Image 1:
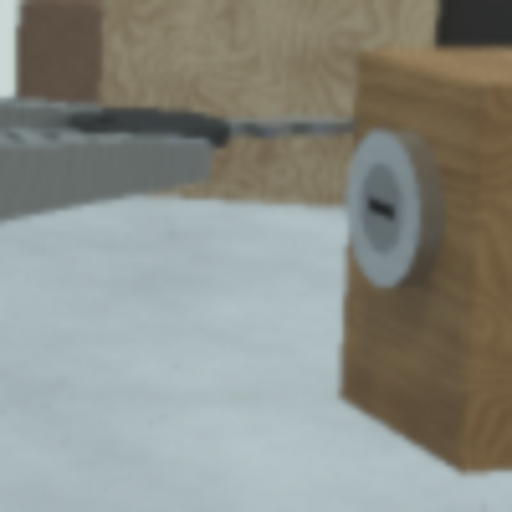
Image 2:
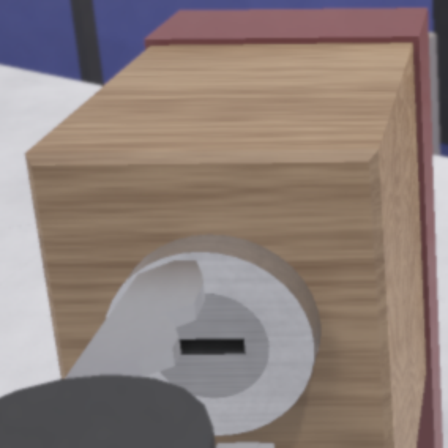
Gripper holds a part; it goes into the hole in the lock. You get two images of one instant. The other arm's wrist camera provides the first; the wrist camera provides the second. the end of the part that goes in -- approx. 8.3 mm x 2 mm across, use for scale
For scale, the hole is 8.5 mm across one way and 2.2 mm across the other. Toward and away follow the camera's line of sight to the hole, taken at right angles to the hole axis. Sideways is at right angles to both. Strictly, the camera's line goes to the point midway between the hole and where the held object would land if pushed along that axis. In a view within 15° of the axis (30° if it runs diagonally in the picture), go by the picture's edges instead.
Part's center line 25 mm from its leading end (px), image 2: (101, 406)
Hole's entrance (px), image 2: (209, 346)
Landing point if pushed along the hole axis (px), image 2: (201, 243)
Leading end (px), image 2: (185, 268)
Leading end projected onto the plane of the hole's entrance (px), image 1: (387, 124)
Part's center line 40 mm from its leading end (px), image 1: (114, 130)
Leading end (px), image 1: (353, 125)
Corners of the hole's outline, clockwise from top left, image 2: (172, 338), (244, 337), (245, 354), (174, 354)
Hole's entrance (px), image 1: (381, 208)
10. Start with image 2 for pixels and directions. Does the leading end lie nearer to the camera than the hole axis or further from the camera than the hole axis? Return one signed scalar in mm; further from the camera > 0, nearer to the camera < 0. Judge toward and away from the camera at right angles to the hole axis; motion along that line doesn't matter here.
-11.9
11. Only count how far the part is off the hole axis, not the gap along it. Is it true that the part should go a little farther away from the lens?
Yes
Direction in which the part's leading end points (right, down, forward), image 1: [0.91, 0.00, 0.43]
